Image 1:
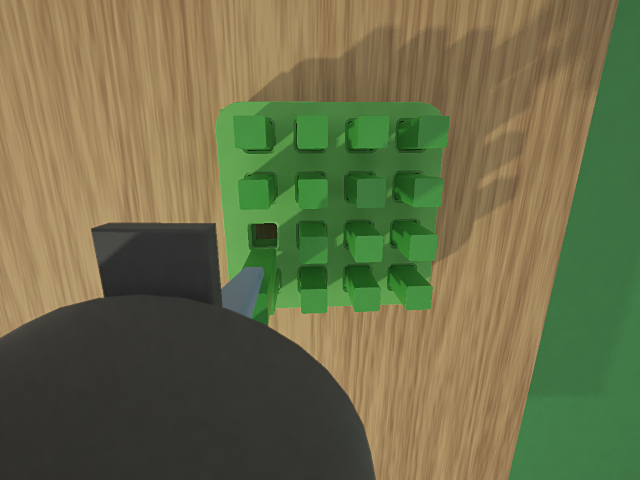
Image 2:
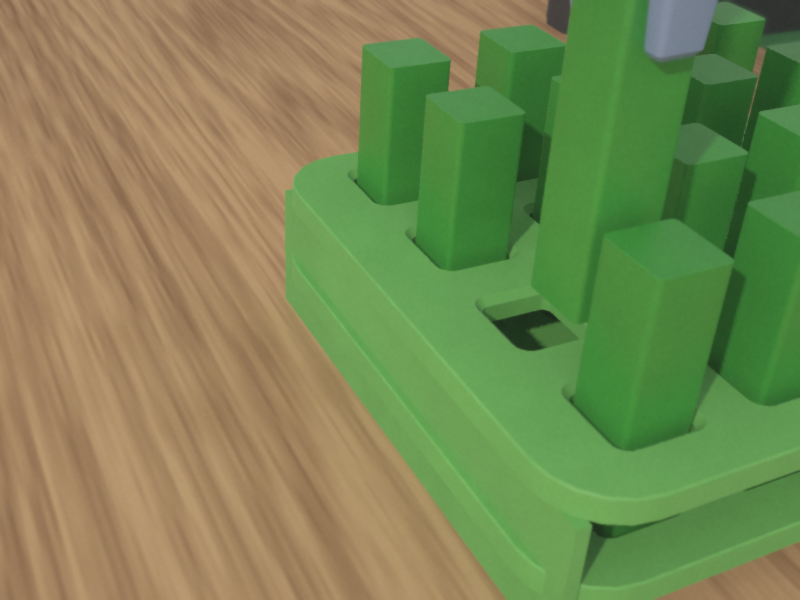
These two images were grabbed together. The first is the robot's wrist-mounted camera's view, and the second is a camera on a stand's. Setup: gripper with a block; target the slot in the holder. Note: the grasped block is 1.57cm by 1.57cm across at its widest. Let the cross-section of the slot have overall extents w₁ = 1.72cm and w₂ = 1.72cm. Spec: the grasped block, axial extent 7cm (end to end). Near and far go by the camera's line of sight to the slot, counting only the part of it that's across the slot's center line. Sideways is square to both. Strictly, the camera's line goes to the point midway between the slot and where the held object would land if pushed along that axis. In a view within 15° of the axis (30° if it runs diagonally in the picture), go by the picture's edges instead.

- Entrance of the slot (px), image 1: (263, 236)
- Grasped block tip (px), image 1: (263, 260)
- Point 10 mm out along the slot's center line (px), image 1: (262, 240)
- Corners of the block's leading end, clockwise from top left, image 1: (250, 248), (276, 248), (276, 272), (251, 272)
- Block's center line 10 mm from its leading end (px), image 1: (262, 265)
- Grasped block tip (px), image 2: (586, 296)
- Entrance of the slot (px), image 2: (538, 315)
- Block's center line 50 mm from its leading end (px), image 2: (632, 32)
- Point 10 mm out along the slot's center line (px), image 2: (544, 272)
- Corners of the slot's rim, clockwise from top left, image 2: (479, 302), (550, 285), (598, 328), (524, 347)
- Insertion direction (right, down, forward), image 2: [-0.06, 0.84, 0.54]
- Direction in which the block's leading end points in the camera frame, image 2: [-0.06, 0.86, 0.51]
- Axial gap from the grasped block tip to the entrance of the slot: 12 mm
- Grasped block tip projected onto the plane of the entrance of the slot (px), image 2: (576, 348)
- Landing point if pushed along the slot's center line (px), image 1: (266, 255)
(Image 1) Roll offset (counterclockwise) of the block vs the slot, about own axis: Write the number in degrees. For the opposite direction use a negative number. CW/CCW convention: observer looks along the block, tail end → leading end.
-0.8
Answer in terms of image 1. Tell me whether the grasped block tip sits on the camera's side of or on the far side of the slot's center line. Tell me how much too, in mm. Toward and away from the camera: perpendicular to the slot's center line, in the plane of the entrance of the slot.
Far side, 11 mm
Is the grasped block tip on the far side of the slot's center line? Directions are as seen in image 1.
Yes
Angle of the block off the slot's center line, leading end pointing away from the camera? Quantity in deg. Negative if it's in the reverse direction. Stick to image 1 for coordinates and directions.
2.3
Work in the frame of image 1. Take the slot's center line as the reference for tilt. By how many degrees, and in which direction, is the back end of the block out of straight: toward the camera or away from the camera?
2.3°, toward the camera
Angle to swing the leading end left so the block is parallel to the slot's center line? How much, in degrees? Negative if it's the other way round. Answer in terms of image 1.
-0.5
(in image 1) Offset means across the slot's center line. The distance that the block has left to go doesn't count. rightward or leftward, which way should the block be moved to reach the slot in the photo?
leftward
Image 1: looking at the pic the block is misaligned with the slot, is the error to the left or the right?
to the right
